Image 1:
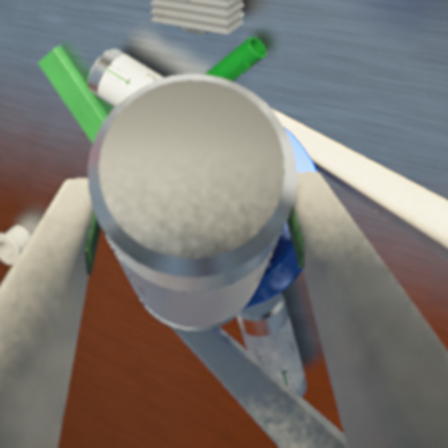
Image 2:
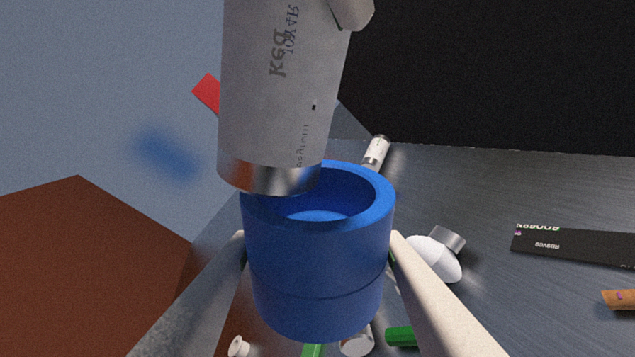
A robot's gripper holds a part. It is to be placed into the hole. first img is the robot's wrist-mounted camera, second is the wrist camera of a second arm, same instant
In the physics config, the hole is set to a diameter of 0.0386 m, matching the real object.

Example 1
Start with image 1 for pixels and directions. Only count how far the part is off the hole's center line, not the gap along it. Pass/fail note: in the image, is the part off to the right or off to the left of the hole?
Off to the left

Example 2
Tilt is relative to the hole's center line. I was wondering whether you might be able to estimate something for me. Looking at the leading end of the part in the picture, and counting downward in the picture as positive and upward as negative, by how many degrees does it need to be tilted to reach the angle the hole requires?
-10°

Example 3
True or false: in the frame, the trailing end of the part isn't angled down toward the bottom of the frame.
True

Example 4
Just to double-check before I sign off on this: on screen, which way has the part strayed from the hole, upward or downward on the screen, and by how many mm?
Downward, 14.4 mm

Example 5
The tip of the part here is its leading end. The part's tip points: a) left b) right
a

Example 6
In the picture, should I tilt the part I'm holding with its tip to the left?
No
